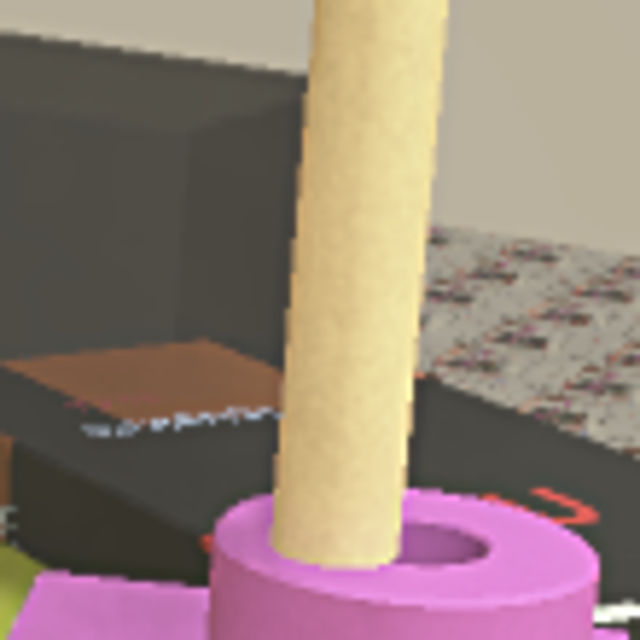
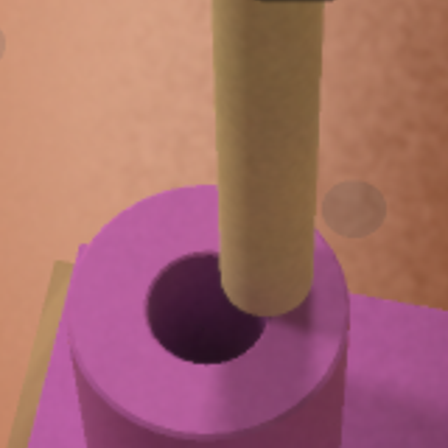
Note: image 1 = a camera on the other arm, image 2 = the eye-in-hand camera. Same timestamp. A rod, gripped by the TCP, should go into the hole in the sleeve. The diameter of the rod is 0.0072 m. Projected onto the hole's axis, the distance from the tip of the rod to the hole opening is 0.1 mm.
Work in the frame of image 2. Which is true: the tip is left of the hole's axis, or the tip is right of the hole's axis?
right

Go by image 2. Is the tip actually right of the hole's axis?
yes

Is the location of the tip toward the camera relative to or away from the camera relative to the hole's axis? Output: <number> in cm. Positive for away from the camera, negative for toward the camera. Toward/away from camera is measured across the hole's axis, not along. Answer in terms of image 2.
0.27

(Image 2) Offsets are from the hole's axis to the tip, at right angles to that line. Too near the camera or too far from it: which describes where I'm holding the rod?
Too far from it.
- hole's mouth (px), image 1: [406, 539]
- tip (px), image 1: [334, 548]
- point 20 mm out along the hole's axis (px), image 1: [436, 199]
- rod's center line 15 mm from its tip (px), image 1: [356, 291]
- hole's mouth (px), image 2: [207, 308]
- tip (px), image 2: [266, 274]
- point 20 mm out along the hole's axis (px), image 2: [201, 166]
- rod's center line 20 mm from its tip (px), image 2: [267, 129]
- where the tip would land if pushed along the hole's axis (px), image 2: [266, 275]
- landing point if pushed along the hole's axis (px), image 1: [333, 551]

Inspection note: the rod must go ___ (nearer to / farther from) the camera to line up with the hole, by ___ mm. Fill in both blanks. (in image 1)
Farther from, 3.6 mm

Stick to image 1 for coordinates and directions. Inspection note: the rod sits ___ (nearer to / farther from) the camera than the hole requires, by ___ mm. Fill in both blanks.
Nearer to, 3.6 mm
